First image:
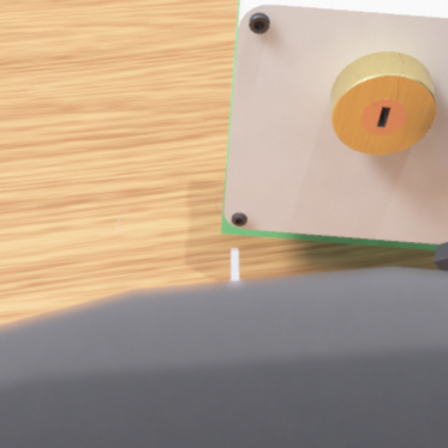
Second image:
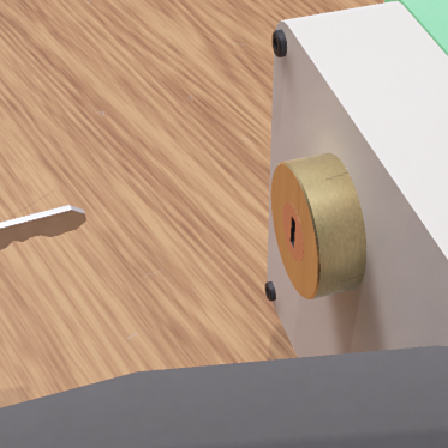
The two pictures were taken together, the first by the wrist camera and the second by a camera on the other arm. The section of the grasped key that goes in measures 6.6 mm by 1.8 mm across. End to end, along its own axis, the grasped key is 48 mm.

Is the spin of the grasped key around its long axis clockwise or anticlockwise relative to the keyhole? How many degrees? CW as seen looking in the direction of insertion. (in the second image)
3 degrees anticlockwise
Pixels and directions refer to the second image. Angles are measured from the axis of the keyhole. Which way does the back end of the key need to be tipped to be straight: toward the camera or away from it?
The back end needs to be tipped away from the camera.
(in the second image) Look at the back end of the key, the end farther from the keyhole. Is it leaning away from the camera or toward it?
Toward it
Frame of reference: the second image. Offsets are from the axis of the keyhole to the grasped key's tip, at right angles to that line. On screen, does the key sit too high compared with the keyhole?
Yes
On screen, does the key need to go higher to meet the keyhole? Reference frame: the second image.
No
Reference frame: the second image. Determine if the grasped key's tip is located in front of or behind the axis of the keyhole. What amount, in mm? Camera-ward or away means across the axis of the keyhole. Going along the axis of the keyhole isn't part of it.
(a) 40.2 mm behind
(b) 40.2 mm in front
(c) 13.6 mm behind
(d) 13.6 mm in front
a
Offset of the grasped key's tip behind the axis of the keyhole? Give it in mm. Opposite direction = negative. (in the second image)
40.2
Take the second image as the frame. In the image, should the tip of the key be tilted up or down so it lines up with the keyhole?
down
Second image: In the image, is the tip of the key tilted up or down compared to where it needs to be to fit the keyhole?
up
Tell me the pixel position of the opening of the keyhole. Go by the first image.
[383, 117]
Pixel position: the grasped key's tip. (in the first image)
[234, 250]
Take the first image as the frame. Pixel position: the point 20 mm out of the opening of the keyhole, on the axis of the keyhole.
[389, 166]
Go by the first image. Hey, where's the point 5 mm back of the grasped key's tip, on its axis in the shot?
[234, 265]
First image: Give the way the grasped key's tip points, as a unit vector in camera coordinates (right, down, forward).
[0.00, -0.80, 0.60]
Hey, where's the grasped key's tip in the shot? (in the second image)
[85, 215]
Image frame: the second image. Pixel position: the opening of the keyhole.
[293, 232]
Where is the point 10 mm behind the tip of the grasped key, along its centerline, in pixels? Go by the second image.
[44, 225]
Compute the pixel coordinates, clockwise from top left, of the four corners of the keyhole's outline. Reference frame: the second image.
[291, 215], [295, 222], [294, 249], [290, 241]
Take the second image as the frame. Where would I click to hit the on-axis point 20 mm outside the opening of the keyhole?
[199, 252]
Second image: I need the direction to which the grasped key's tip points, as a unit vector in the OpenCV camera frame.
[0.93, -0.29, 0.21]
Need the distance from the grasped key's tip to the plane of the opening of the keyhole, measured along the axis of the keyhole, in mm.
38.4
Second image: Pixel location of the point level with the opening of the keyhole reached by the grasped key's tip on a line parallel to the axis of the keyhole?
[236, 183]
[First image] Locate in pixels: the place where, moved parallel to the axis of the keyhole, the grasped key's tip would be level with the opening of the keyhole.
[240, 152]
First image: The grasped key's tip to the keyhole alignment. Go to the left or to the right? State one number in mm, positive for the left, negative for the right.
-41.0
